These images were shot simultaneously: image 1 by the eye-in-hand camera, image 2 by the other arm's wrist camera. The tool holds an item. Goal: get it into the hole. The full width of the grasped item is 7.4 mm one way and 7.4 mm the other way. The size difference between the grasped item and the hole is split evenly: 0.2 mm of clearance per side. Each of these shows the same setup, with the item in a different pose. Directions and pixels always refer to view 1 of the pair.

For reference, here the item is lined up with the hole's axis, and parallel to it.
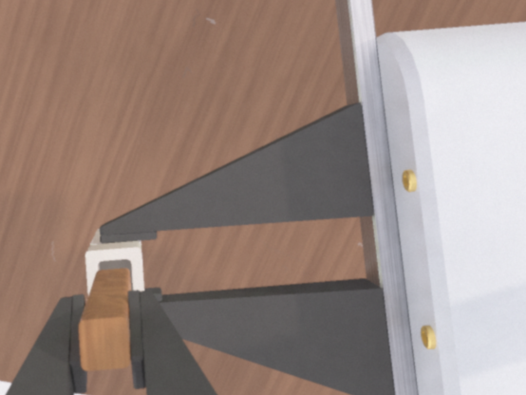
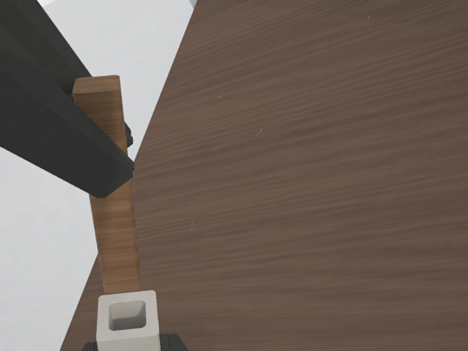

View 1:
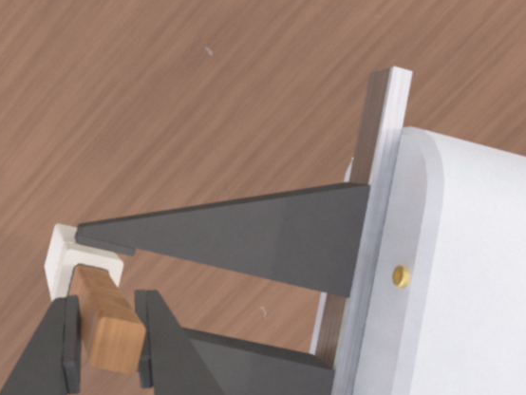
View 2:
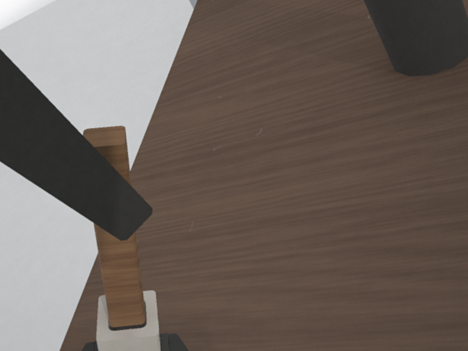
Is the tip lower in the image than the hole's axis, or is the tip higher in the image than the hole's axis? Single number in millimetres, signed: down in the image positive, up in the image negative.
0.0
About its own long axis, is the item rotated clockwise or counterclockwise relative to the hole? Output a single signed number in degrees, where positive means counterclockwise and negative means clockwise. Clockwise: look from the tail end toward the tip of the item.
0
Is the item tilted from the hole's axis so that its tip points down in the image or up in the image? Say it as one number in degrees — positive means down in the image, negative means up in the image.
0

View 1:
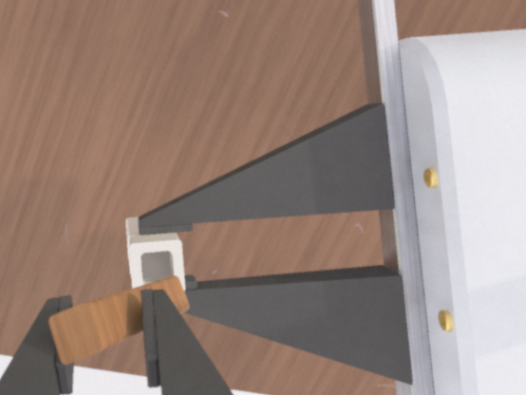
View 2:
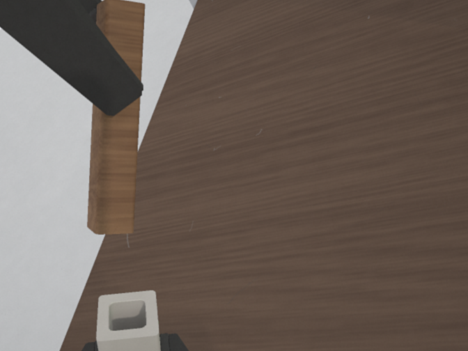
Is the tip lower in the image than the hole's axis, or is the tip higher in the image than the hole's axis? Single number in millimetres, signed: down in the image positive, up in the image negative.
1.0
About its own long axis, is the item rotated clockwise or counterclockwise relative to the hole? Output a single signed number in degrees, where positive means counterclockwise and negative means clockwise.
19
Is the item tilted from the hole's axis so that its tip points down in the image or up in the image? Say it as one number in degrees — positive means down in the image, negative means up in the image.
6

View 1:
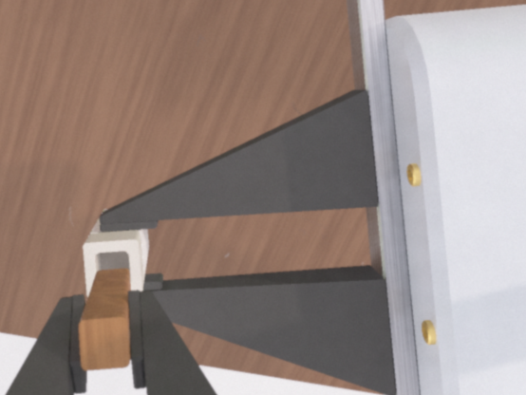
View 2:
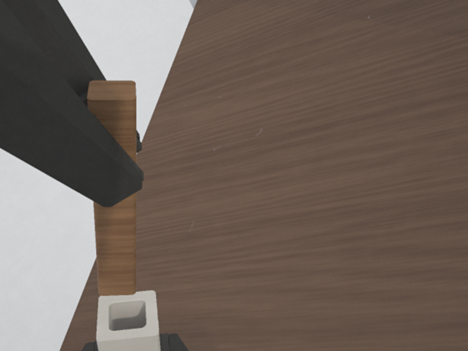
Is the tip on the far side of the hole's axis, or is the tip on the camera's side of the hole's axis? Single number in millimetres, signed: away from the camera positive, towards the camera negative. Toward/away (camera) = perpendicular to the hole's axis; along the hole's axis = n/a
0.5
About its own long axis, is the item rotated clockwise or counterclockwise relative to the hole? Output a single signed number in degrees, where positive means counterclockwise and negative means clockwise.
0
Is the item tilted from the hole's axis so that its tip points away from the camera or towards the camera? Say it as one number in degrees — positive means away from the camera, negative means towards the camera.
6

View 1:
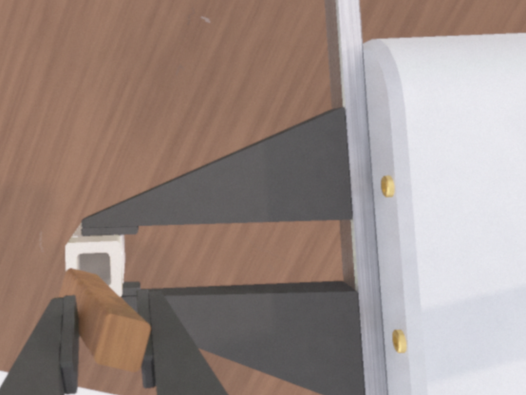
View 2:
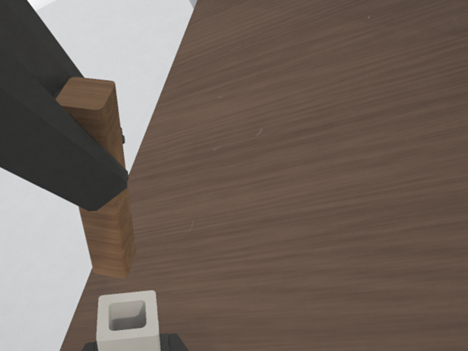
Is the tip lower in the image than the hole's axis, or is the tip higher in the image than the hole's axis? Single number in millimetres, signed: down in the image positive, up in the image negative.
1.4
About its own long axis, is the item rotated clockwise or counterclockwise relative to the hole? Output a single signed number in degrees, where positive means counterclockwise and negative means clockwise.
-18
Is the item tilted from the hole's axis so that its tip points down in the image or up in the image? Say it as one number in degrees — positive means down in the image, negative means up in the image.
1

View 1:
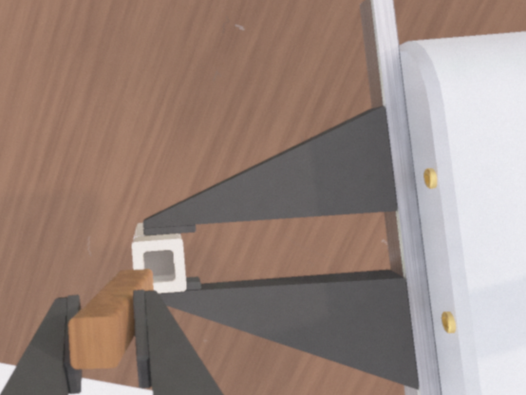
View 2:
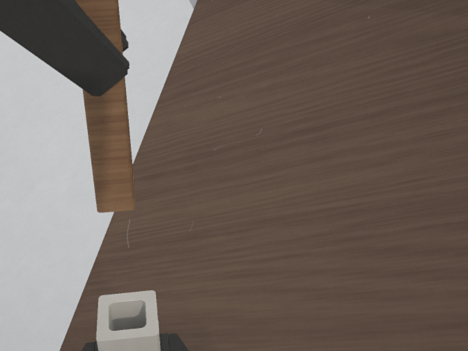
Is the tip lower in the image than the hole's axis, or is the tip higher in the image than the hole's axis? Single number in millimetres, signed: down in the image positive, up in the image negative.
0.0
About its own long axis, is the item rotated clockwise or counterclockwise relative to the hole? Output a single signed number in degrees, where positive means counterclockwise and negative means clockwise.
0
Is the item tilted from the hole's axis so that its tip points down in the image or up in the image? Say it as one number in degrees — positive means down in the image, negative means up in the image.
0
